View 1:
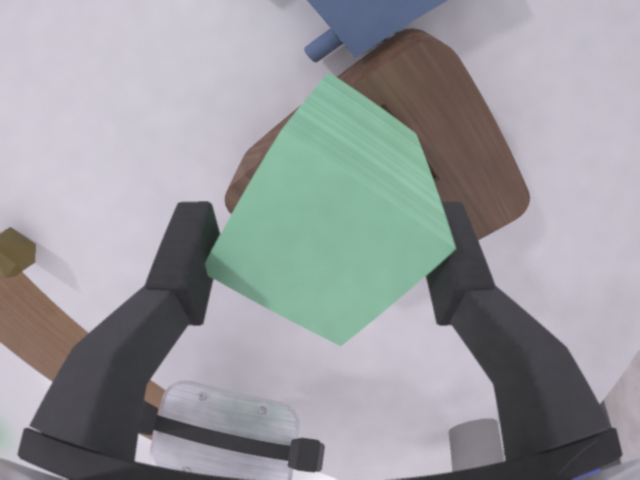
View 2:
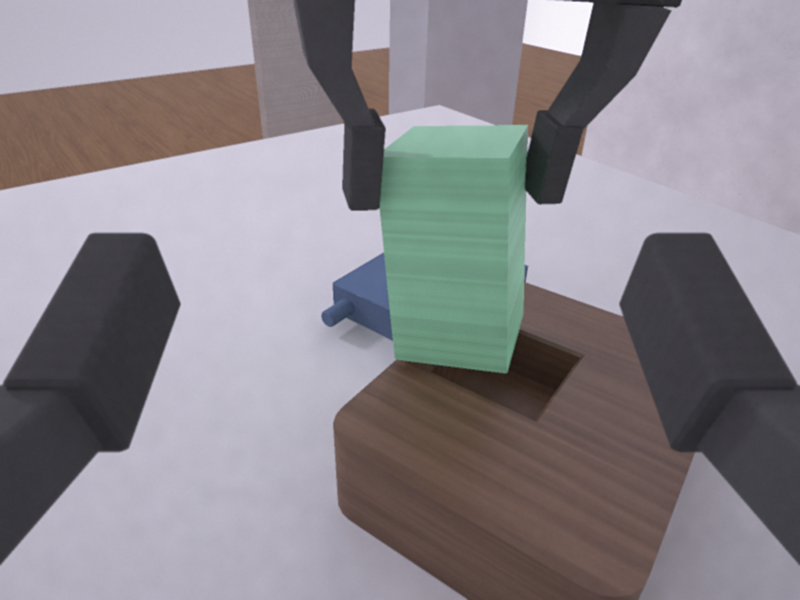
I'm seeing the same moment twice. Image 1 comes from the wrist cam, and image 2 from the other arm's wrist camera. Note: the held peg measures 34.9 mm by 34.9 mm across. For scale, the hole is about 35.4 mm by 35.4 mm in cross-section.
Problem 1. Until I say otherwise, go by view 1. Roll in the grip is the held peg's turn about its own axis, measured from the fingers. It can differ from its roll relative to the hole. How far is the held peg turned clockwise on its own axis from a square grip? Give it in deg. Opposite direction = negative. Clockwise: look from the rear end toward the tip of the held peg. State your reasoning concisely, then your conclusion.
Across its tip, its midline runs from (299, 114) to (384, 171)
Square in the fingers, that would run from (292, 140) to (394, 146)
So it's rolled about 33° clockwise
=> +33
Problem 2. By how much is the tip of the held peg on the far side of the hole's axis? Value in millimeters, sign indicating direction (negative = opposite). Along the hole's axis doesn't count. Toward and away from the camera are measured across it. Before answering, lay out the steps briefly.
View 1: tip at (343, 142), hole at (372, 170)
View 2: tip at (462, 335), hole at (507, 362)
Let g be the gap along the axis, d the offset away from view 1's camera, and s the offset to the right in view 1
s ≈ -9.5 mm
In view 1 it looks -10.7 mm out along the axis: 0.51 g + 0.86 d + 0.06 s = -10.7
In view 2 it looks 6.0 mm out along the axis: 0.78 g - 0.51 d + 0.37 s = 6.0
Solving: g = 3.2 mm, d = -13.7 mm
=> -13.7
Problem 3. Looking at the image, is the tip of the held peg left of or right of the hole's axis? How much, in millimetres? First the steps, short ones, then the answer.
Tip at (343, 142), hole at (372, 170)
Gap along the axis ≈ 3.2 mm
Pushed straight in, it lands at (343, 138)
Its miss has a component of 26.6 px left
Scale that way ≈ 2.81 px/mm
Offset = 26.6 / 2.81 = 9.5 mm
=> 9.5 mm left
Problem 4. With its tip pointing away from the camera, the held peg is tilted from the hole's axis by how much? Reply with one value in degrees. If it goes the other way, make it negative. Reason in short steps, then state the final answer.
If it were straight, the held peg would be seen about 26° from end-on
It's seen about 20° from end-on
Its rear end leans 26 - 20 = 6° closer to the camera, so its tip points farther from the camera
=> +6
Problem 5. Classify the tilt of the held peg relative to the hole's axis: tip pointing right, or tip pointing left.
right
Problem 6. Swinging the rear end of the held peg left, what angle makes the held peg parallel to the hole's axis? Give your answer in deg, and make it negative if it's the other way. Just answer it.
-4
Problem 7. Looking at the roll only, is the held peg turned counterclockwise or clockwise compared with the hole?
counterclockwise
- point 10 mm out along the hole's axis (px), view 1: (374, 185)
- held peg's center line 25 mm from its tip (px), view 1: (336, 172)
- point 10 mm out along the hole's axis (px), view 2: (511, 337)
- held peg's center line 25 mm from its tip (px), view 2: (459, 267)
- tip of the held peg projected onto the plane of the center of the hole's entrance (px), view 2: (461, 343)
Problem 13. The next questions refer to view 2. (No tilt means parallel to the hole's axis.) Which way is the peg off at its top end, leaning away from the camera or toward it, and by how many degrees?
Away from the camera, 4°
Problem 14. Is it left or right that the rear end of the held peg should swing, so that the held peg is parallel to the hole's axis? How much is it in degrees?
7° right
